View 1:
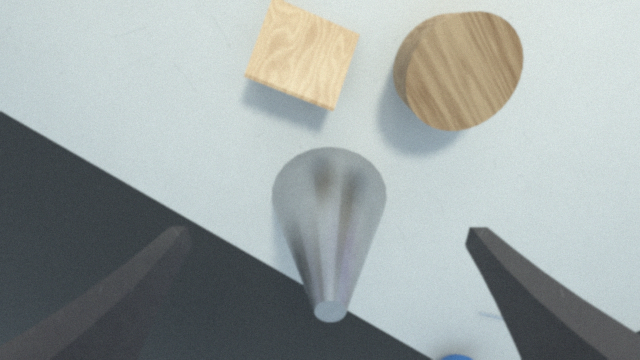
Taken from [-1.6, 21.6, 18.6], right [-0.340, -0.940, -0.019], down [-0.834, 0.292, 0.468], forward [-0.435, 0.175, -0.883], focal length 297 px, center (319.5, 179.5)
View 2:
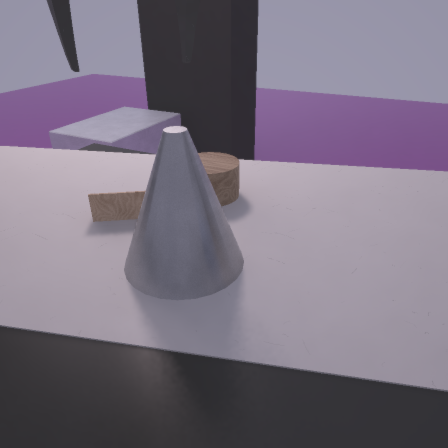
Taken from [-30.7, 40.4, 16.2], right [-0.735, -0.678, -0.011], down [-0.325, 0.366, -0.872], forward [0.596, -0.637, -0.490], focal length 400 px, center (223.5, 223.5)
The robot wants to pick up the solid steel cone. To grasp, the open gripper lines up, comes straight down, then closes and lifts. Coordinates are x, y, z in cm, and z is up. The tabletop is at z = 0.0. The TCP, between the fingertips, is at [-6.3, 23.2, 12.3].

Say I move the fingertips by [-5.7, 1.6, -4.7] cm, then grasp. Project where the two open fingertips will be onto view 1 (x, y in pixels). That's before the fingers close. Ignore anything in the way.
[260, 268] and [409, 269]

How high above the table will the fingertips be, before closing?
7.5 cm

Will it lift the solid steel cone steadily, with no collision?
No.

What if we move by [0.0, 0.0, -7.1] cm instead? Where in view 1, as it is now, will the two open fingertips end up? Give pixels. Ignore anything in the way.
[249, 141] and [404, 140]

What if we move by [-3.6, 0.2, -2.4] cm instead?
[259, 265] and [448, 266]

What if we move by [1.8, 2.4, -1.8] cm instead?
[116, 175] and [355, 174]

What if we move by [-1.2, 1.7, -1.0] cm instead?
[176, 257] and [404, 258]

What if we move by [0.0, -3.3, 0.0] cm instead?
[304, 200] and [606, 200]

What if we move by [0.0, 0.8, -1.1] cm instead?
[180, 219] and [423, 219]

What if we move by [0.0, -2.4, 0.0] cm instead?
[270, 210] and [565, 210]
